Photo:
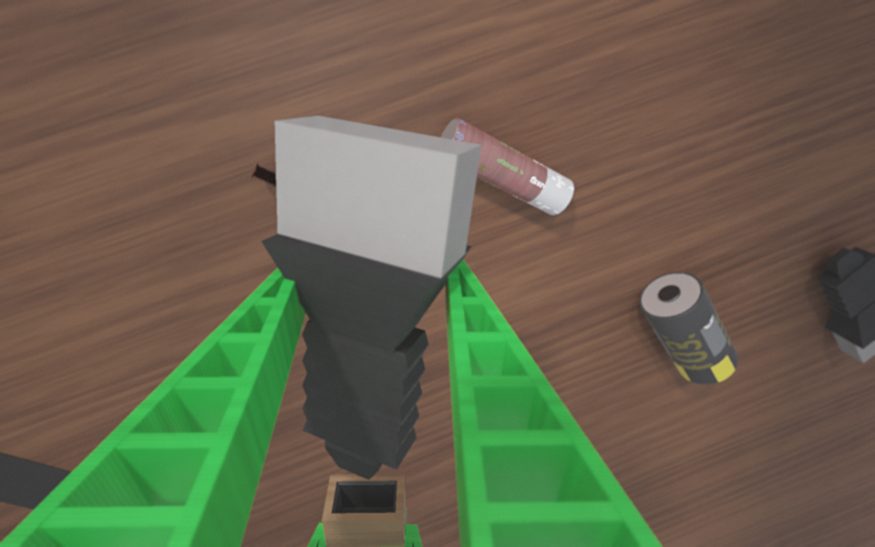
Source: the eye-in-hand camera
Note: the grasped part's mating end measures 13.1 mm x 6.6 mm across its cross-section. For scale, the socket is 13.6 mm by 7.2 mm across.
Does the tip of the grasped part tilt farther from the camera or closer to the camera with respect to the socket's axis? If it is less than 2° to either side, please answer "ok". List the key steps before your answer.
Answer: Tip at (357, 467)
50 mm back along its center line: (370, 262)
If it were straight, that would be at (337, 275)
The difference has a component of 12.5 px farther from the camera
At about 2.9 px/mm, that's 12.5 / 2.9 = 4.3 mm
Its rear end leans asin(4.3 / 50) = 5° that way, so its tip points closer to the camera
=> closer

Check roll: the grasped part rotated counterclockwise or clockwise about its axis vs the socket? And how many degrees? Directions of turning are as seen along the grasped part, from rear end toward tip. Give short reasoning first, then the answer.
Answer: Across its tip, its midline runs from (343, 461) to (373, 473)
Matched to the socket, that would run from (340, 466) to (375, 468)
So it's rolled about 24° clockwise
=> clockwise, 24°

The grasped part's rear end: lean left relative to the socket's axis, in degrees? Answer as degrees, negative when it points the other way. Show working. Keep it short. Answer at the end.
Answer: Tip at (357, 467)
50 mm back along its center line: (370, 262)
If it were straight, that would be at (337, 275)
The difference has a component of 35.2 px right
At about 5.82 px/mm, that's 35.2 / 5.82 = 6.0 mm
Its rear end leans asin(6.0 / 50) = 7° that way, so its tip points left
=> -7

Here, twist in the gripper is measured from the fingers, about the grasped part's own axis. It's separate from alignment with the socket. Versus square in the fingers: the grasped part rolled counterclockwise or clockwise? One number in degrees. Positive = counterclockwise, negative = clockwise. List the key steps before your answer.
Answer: Across its tip, its midline runs from (343, 461) to (373, 473)
Square in the fingers, that would run from (340, 466) to (375, 468)
So it's rolled about 23° clockwise
=> -23

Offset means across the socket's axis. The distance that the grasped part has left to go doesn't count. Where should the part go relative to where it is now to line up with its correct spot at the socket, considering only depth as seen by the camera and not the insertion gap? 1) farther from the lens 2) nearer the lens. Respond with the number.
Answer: 1

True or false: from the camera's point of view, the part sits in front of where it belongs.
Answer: True

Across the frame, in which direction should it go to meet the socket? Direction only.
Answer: right

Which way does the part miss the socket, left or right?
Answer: left
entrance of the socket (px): (365, 496)
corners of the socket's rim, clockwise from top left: (338, 483), (394, 482), (392, 510), (334, 510)
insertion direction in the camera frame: [-0.01, 0.86, 0.52]
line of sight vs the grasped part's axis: 43°
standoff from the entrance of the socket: 13.3 mm
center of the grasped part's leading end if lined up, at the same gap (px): (361, 460)
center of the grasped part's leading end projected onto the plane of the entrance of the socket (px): (361, 503)
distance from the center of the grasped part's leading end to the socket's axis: 1.9 mm
